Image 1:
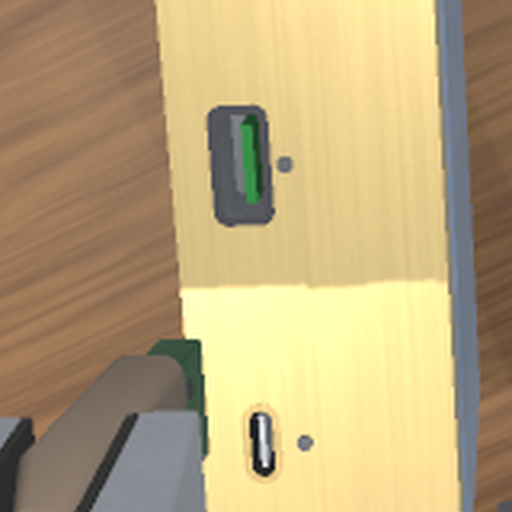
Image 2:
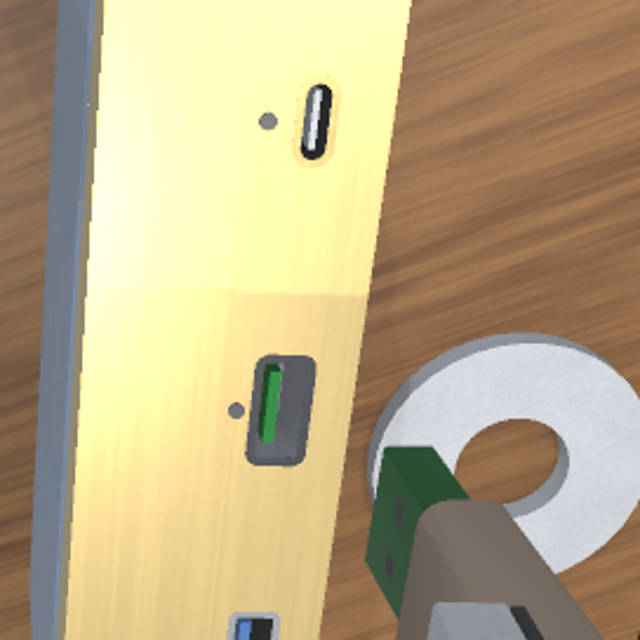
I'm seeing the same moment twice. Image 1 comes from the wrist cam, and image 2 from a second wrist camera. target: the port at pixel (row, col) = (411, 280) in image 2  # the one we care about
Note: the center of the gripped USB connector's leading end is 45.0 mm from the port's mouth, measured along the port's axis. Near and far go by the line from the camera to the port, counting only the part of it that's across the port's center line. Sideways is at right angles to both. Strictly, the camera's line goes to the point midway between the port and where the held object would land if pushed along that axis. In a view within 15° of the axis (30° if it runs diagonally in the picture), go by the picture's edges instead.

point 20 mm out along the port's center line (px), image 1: (216, 207)

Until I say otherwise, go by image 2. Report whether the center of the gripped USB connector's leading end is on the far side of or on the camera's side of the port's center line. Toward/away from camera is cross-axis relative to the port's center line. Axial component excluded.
camera's side
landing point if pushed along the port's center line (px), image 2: (298, 311)

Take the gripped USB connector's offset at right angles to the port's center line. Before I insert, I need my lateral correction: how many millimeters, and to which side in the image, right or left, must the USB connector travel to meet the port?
6.7 mm, left

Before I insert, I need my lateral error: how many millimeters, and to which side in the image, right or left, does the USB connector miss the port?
6.7 mm, right
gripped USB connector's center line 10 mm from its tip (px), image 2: (438, 568)
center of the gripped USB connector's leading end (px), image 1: (184, 396)

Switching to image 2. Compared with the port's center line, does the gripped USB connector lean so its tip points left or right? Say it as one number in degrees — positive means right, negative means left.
-3

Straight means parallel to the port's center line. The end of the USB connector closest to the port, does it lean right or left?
It leans left.
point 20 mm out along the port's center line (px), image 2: (314, 493)
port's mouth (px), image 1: (240, 166)
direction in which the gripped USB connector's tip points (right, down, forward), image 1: [0.10, -0.23, 0.97]
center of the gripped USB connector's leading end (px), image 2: (397, 503)
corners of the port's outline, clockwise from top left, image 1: (215, 115), (257, 113), (265, 215), (223, 217)
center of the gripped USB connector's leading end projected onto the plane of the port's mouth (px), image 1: (243, 270)

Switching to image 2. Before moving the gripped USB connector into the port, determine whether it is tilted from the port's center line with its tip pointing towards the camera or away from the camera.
towards

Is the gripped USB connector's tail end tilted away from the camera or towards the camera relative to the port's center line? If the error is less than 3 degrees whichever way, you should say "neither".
away
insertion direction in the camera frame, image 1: [0.01, -0.26, 0.97]
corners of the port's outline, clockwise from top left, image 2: (265, 363), (307, 364), (295, 458), (254, 457)
